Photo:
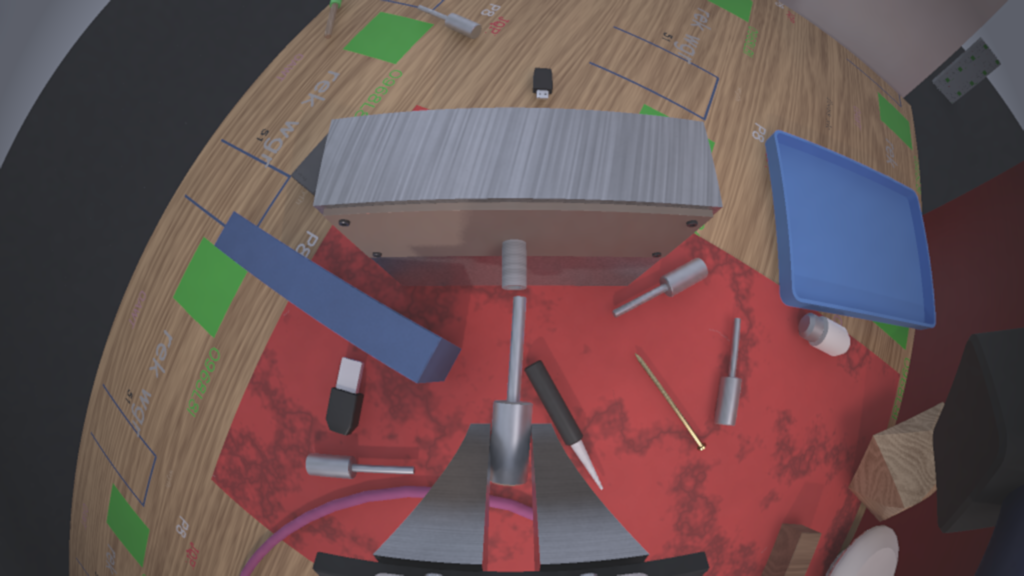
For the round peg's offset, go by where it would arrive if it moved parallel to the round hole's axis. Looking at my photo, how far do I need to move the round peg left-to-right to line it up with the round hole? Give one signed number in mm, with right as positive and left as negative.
-2.0 mm
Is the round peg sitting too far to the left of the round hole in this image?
No
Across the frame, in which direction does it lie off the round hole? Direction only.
right
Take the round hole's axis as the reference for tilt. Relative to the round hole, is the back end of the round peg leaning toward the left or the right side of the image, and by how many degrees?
Toward the left side, 4 degrees
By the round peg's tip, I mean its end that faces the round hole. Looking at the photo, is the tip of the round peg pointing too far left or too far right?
It's pointing too far right.
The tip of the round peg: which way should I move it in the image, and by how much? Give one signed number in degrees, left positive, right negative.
4°
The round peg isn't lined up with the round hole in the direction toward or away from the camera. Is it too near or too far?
Too near
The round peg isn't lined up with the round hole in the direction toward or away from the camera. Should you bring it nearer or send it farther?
Farther
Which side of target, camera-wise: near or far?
Near.
